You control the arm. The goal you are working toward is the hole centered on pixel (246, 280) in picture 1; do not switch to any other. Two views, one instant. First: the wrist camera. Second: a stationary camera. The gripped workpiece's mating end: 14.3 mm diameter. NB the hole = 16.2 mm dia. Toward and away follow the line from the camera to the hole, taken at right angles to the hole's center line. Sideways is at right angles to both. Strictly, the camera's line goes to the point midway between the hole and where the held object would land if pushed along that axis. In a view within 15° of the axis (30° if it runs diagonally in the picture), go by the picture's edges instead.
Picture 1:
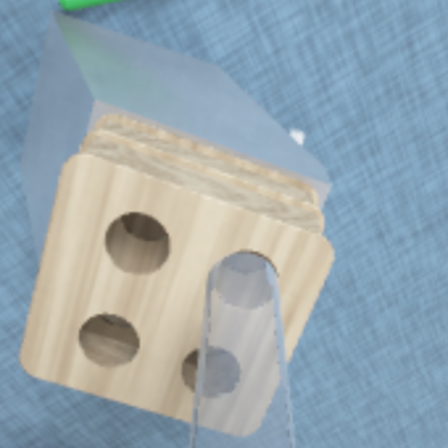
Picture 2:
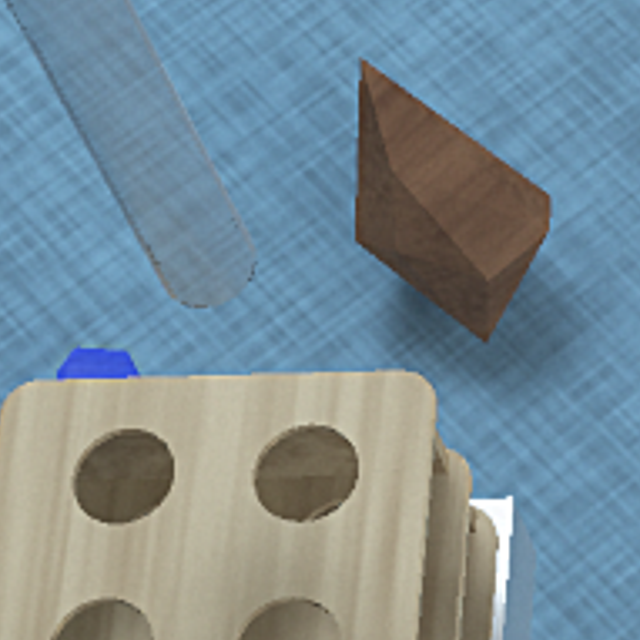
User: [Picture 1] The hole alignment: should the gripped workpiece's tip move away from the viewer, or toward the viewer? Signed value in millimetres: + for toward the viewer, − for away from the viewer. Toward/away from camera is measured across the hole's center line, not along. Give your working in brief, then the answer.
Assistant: Picture 1: tip at (242, 284), hole at (246, 280)
Picture 2: tip at (209, 267), hole at (305, 472)
Let g be the gap along the axis, d the offset away from picture 1's camera, and s the offset to the right in picture 1
s ≈ -0.9 mm
In picture 1 it looks 0.7 mm out along the axis: 0.38 g + 0.92 d + 0.01 s = 0.7
In picture 2 it looks 32.1 mm out along the axis: 0.51 g - 0.85 d - 0.15 s = 32.1
Solving: g = 37.9 mm, d = -14.9 mm
So: -14.9
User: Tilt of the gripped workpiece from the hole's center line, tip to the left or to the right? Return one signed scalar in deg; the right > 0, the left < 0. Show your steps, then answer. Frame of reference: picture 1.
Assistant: Tip at (242, 284)
50 mm back along its center line: (242, 422)
If it were straight, that would be at (242, 422)
The difference has a component of 0.0 px to the right
At about 7.03 px/mm, that's 0.0 / 7.03 = 0.0 mm
Its back end leans asin(0.0 / 50) = 0° that way
So: 0
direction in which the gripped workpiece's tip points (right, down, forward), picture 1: [0.00, -0.53, 0.85]
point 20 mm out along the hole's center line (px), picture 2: (272, 410)
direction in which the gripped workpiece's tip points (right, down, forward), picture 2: [0.33, 0.51, 0.79]
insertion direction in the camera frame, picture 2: [0.33, 0.51, 0.79]
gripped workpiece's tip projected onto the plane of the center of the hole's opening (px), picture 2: (275, 391)
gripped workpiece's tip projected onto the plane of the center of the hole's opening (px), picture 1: (242, 222)
